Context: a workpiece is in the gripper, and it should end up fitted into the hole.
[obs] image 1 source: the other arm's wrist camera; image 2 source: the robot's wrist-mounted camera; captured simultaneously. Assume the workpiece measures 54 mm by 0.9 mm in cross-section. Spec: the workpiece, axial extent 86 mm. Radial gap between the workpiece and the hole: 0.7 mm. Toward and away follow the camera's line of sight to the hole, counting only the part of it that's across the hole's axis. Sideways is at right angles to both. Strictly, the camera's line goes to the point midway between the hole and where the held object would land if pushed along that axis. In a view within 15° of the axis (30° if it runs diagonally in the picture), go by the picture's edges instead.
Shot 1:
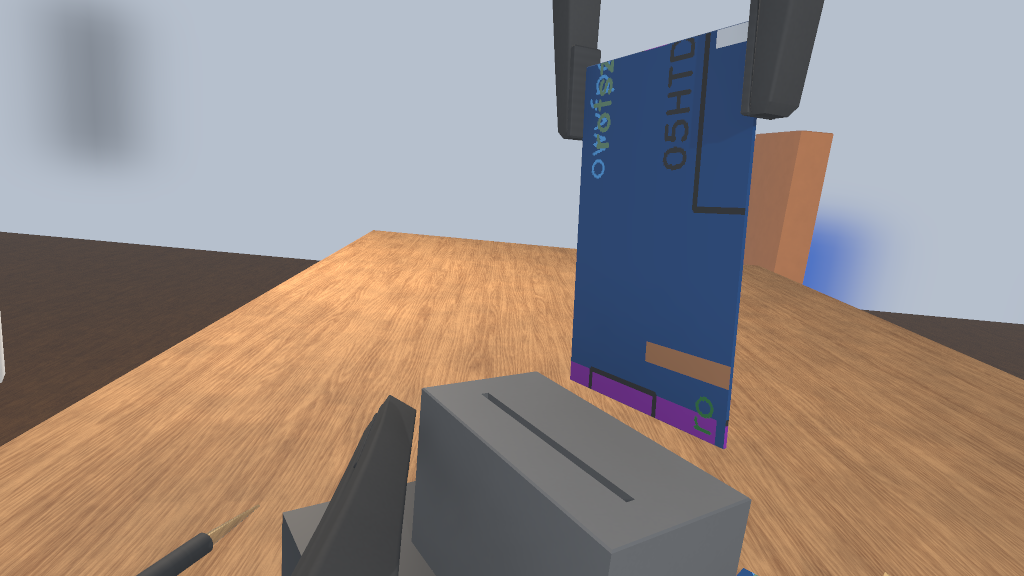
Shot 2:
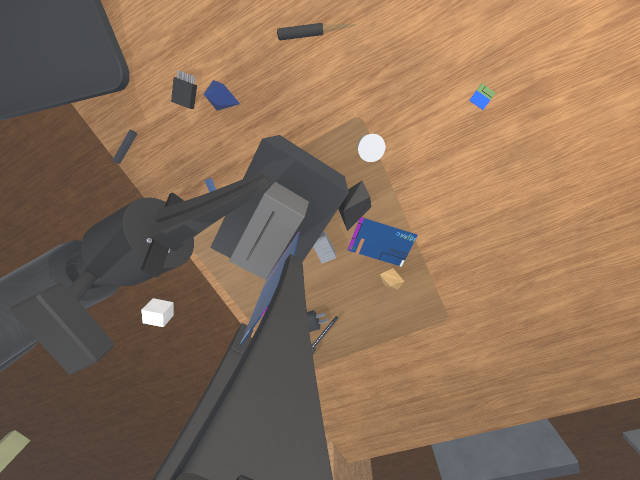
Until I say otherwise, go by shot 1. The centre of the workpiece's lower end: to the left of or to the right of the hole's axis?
right

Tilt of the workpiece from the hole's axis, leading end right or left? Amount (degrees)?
right, 4 deg

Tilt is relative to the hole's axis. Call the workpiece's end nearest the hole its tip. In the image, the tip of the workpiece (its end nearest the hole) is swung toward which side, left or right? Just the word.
right

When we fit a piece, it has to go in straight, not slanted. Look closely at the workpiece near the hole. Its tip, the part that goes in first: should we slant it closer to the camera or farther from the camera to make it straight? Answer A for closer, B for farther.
B

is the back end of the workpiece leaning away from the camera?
yes

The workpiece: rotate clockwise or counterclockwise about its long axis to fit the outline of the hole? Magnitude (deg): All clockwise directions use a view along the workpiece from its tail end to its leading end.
counterclockwise, 3 deg

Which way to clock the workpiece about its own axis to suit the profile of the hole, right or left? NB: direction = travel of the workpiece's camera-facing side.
right

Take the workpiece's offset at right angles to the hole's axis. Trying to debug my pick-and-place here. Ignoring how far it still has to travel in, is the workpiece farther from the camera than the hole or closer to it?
Farther

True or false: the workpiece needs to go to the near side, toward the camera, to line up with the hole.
True
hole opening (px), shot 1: (545,438)
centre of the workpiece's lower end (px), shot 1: (636,409)
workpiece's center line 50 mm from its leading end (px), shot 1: (650,205)
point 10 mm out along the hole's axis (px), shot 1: (550,397)
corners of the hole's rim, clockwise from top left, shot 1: (481,394), (488,392), (634,499), (626,502)
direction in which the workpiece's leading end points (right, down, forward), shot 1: [-0.04, 0.99, 0.14]
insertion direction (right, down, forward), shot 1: [-0.09, 0.97, 0.22]
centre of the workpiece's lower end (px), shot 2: (282,255)
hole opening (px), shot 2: (259,237)
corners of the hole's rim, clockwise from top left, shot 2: (272,210), (275,212), (248,261), (245,259)
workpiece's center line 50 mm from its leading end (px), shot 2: (273,282)
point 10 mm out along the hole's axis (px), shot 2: (256,241)
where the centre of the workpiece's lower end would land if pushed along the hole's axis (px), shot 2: (283,253)
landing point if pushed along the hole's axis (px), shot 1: (633,425)

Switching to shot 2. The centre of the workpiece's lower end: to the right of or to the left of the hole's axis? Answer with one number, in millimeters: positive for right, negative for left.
25.1

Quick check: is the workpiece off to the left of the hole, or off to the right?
It's off to the right.
